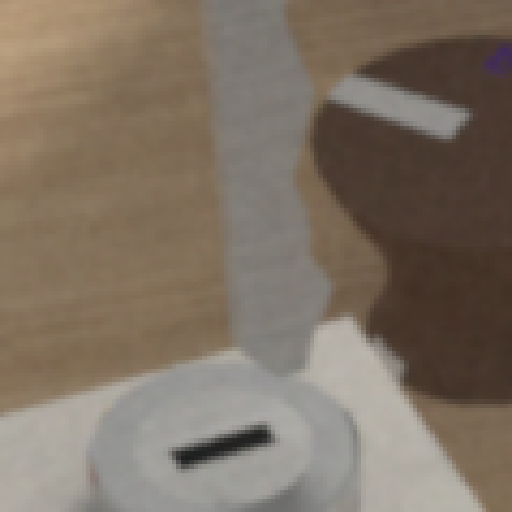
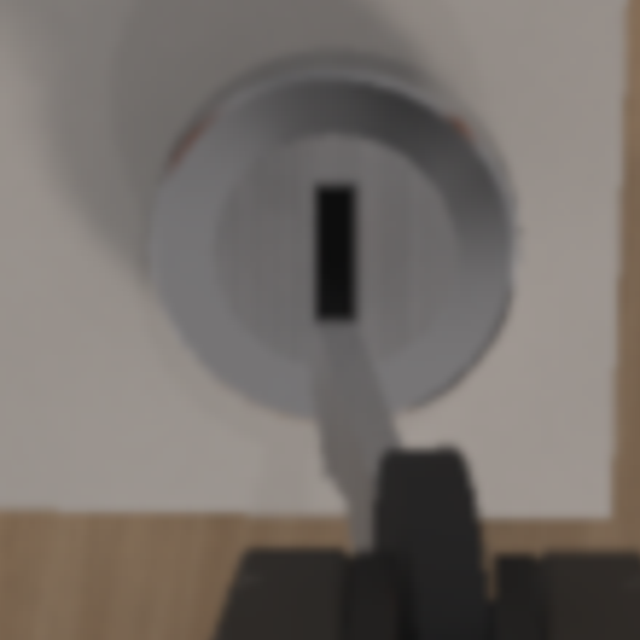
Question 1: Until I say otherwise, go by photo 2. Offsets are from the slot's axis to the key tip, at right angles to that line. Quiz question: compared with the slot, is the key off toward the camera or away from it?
Away from it
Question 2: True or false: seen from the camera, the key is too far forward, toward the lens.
False
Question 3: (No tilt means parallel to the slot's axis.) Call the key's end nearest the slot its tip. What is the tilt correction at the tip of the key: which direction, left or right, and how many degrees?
Right, 7°
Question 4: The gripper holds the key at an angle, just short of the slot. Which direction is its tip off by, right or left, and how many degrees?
Left, 7 degrees
